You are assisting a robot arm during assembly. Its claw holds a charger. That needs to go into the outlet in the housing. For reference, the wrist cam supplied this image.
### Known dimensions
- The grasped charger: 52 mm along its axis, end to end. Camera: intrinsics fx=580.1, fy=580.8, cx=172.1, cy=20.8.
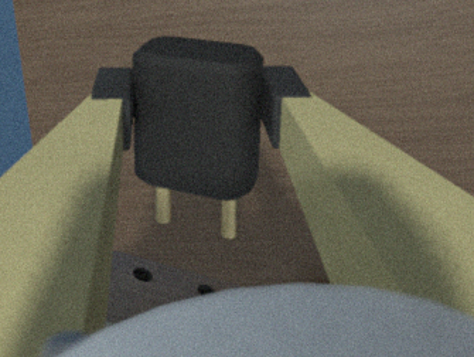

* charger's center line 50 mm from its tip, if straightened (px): [260, 64]
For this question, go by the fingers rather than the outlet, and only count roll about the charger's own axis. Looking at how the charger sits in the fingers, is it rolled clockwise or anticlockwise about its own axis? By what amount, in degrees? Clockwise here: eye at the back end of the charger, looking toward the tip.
clockwise, 22 degrees
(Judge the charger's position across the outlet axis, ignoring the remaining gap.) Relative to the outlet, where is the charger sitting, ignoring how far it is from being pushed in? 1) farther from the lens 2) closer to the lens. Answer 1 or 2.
1
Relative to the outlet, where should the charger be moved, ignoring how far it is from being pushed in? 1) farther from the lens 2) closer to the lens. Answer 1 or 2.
2
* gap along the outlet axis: 16.9 mm
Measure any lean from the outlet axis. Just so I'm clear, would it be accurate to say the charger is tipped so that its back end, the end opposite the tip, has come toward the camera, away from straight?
Yes
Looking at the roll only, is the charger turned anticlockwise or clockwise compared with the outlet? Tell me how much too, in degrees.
clockwise, 22 degrees
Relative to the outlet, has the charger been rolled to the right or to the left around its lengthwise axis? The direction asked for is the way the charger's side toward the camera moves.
left
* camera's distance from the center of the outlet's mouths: 17.7 cm
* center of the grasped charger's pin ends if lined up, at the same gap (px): [195, 232]
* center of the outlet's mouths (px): [175, 283]
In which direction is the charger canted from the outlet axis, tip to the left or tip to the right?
right
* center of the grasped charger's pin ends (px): [195, 227]
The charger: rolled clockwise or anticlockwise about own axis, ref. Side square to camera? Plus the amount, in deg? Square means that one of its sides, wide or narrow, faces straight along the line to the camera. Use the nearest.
clockwise, 18 degrees
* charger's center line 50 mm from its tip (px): [197, 55]
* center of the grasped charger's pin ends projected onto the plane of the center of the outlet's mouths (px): [175, 277]
